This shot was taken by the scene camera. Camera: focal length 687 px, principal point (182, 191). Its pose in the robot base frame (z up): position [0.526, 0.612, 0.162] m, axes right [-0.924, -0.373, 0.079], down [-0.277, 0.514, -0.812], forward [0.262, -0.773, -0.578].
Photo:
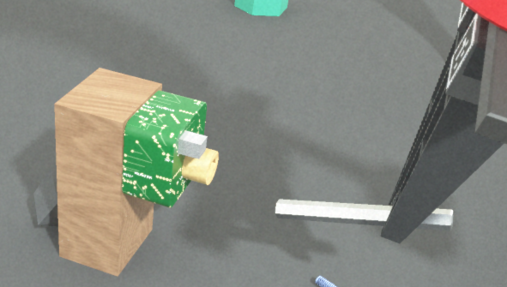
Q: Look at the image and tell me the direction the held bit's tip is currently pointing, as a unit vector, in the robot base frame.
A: [0.96, -0.03, -0.28]
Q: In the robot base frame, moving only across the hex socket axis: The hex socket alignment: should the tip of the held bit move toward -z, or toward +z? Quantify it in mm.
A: +z, 9.7 mm
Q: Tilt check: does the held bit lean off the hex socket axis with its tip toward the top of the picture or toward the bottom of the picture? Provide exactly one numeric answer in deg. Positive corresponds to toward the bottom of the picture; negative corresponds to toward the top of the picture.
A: 12
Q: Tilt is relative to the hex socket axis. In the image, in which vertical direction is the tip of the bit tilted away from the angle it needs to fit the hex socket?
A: Down
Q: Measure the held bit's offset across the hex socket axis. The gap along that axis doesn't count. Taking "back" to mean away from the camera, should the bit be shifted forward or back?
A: forward
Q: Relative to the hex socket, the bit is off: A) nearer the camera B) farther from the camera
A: B
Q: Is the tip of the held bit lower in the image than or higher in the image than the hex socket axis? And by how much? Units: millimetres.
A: lower, 8.0 mm
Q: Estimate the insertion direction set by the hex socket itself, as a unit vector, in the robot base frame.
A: [1.00, 0.00, 0.00]
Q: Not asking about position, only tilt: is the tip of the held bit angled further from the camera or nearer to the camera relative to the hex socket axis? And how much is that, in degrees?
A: further, 11°
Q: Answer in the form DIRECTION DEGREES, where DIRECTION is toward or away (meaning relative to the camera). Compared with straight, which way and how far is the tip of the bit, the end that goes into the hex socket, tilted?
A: away 11
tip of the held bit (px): (277, 208)
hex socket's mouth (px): (212, 168)
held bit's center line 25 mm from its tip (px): (342, 213)
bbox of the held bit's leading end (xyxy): [274, 200, 279, 216]
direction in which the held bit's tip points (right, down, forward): [-0.90, -0.05, 0.44]
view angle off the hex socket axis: 77°
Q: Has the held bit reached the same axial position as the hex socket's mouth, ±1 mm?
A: no
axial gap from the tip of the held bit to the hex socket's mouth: 27.7 mm
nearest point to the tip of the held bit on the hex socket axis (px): (281, 187)
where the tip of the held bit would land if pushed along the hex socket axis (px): (209, 188)
